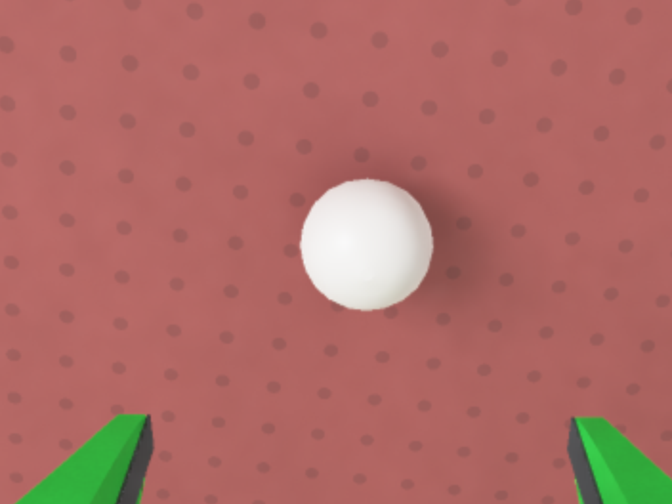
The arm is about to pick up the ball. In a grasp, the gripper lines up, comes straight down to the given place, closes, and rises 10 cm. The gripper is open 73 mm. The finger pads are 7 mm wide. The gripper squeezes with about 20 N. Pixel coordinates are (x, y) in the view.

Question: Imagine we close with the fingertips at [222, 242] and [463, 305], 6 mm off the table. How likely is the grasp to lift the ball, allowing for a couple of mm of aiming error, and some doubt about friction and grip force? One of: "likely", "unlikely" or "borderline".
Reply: borderline
